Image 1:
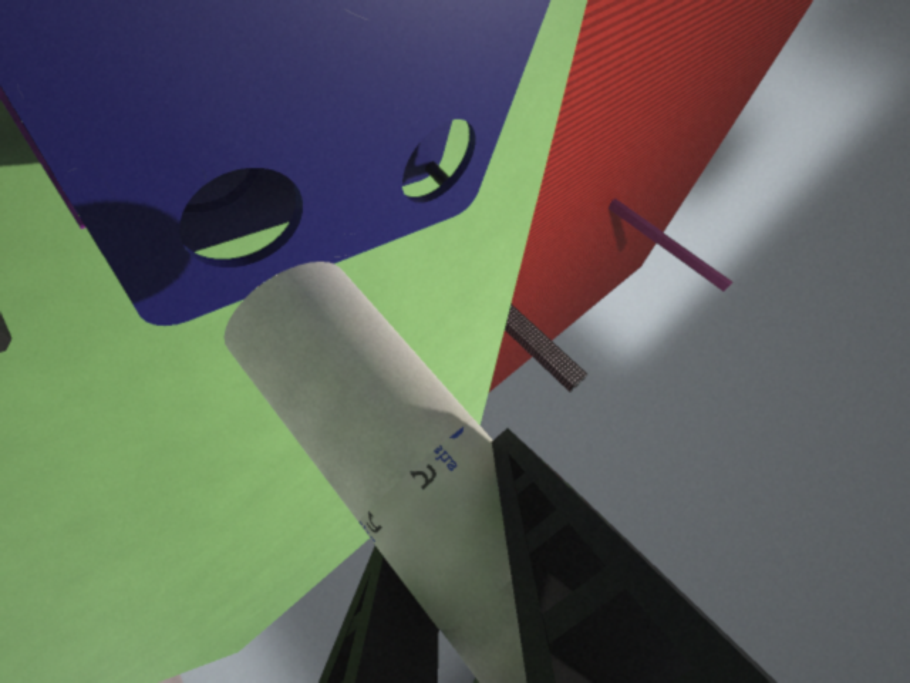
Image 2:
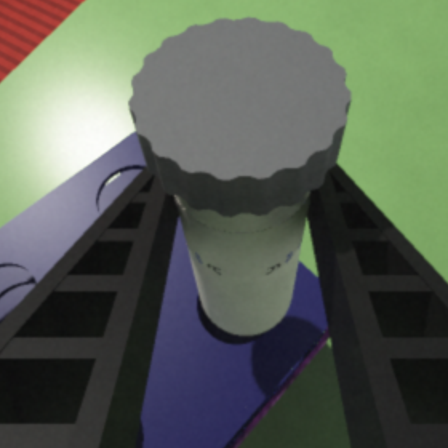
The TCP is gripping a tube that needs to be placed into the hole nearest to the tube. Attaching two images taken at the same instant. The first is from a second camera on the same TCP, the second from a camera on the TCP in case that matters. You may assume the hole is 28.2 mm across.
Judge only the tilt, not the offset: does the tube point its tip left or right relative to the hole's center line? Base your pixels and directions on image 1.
Left

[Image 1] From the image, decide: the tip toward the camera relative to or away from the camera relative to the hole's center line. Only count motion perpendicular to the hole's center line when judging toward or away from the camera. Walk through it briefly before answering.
Image 1: tip at [287, 308], hole at [246, 221]
Image 2: tip at [246, 288], hole at [236, 301]
Let g be the gap along the axis, d the offset away from image 1's camera, and s the offset to the right in image 1
s ≈ -4.2 mm
In image 1 it looks 17.8 mm out along the axis: 0.73 g + 0.68 d + 0.02 s = 17.8
In image 2 it looks 3.6 mm out along the axis: 0.27 g + 0.84 d + 0.47 s = 3.6
Solving: g = 26.1 mm, d = -1.8 mm
So: Toward

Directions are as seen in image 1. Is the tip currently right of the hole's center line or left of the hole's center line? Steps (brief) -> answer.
Tip at [287, 308], hole at [246, 221]
Gap along the axis ≈ 25.9 mm
Pushed straight in, it lands at [226, 226]
Its miss has a component of 19.2 px left
Scale that way ≈ 4.57 px/mm
Offset = 19.2 / 4.57 = 4.2 mm
So: Left

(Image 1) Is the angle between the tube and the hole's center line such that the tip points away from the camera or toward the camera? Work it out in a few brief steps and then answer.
If it were straight, the tube would be seen about 58° from end-on
It's seen about 60° from end-on
Its back end leans 60 - 58 = 2° away from the camera, so its tip points toward the camera
So: Toward

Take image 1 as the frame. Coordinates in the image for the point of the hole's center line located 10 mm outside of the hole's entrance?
[269, 250]

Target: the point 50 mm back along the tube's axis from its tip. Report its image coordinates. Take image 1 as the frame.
[445, 500]

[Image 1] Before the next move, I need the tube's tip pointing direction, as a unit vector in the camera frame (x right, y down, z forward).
[-0.66, -0.72, 0.21]

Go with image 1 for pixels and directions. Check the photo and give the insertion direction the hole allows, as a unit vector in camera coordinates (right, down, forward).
[-0.63, -0.73, 0.26]

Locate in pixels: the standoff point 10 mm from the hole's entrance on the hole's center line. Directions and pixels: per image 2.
[236, 293]

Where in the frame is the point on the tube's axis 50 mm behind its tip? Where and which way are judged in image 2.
[243, 204]

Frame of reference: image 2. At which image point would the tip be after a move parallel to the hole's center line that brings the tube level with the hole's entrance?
[245, 311]

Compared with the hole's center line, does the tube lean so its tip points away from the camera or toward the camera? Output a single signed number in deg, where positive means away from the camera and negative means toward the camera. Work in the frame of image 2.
-3

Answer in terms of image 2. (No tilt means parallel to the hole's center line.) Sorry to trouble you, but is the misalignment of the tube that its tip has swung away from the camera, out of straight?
No
